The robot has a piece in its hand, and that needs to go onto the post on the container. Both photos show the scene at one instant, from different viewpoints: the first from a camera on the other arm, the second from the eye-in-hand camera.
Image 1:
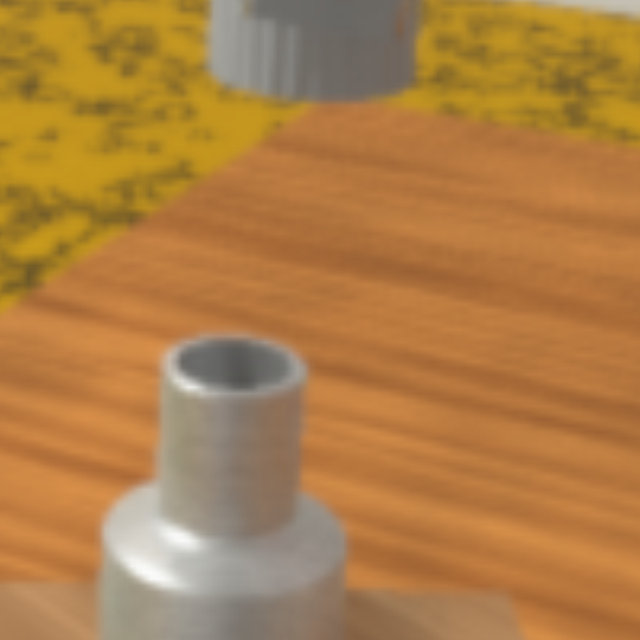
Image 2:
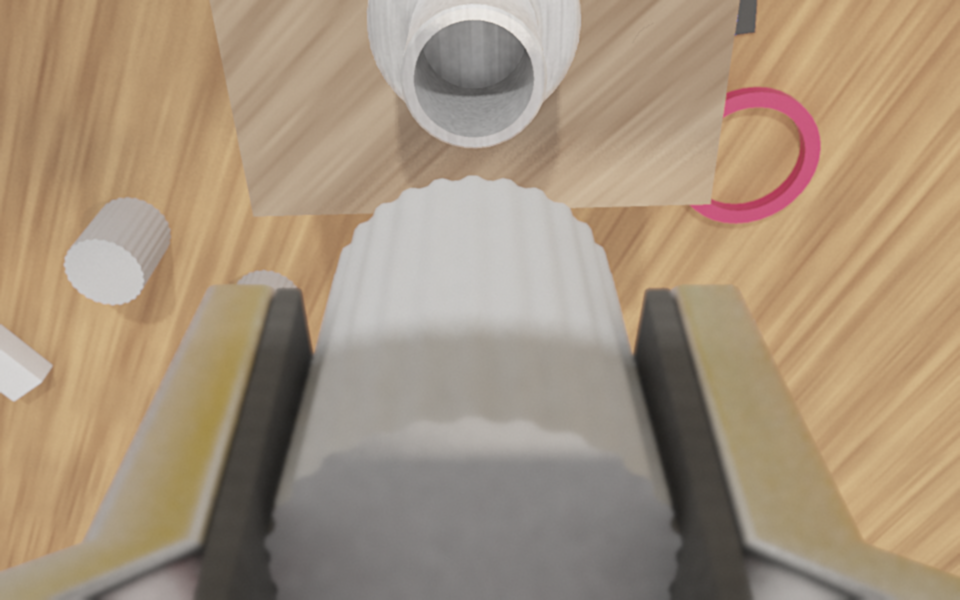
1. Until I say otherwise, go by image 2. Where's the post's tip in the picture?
(473, 80)

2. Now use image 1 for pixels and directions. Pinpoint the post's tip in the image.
(234, 363)

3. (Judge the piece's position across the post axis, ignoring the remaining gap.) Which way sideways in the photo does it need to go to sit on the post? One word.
left

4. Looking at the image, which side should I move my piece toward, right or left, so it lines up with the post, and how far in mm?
Left, 7.4 mm

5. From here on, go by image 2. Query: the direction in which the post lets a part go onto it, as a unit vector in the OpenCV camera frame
[0.00, -0.56, 0.83]

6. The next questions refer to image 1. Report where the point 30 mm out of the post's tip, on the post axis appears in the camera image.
(246, 141)

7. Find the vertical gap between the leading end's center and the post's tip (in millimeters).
39.2

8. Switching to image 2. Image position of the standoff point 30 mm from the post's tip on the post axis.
(474, 185)

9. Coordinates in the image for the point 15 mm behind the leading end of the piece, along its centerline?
(473, 412)

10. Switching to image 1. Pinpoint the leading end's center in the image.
(310, 73)

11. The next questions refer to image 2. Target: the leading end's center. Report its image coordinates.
(473, 303)

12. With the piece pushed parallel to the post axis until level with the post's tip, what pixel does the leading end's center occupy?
(473, 136)

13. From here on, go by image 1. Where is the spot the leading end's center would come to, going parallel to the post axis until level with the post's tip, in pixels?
(292, 366)
